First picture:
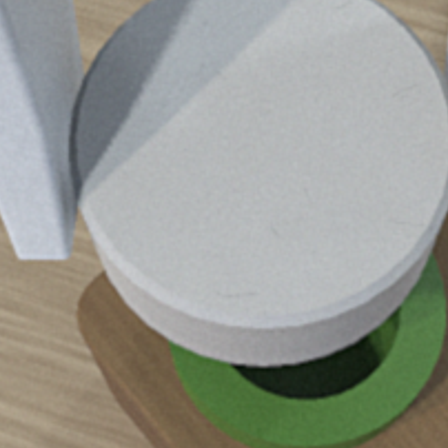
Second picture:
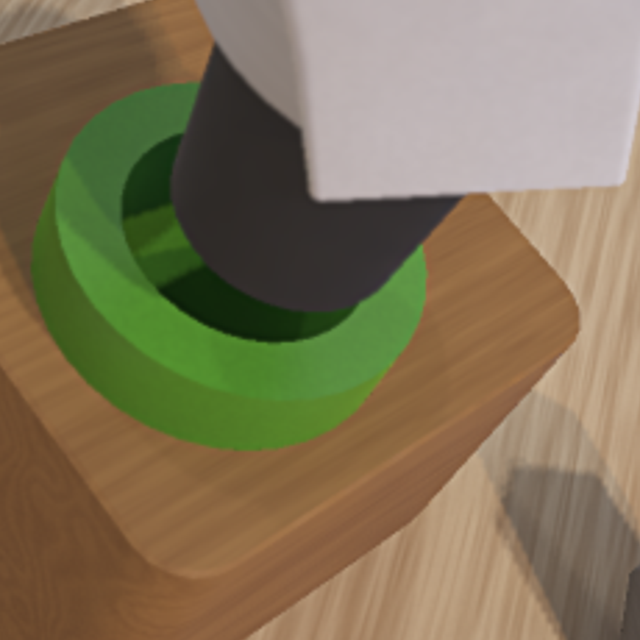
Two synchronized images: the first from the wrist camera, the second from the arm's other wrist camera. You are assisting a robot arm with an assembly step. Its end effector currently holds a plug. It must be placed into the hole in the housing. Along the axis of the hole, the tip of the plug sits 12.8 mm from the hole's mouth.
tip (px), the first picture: (263, 280)
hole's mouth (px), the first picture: (305, 306)
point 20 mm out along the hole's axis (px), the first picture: (312, 265)
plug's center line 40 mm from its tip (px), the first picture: (263, 163)
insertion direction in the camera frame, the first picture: [-0.01, 0.23, 0.97]
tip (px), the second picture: (290, 207)
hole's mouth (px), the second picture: (249, 230)
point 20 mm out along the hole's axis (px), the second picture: (315, 116)
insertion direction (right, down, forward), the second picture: [-0.42, 0.60, 0.68]
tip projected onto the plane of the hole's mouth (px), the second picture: (248, 278)
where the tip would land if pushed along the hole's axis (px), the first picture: (262, 306)
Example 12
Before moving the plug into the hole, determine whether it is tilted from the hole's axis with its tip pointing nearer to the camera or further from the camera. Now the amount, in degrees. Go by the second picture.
further, 1 degree
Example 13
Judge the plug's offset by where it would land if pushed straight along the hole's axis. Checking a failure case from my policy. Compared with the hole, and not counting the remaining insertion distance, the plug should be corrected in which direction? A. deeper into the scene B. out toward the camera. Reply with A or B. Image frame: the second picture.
A
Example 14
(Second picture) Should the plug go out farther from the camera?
Yes
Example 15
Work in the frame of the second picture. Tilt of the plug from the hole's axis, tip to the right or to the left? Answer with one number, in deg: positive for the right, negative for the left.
0
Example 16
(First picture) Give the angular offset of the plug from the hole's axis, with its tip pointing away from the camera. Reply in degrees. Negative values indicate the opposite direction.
-1
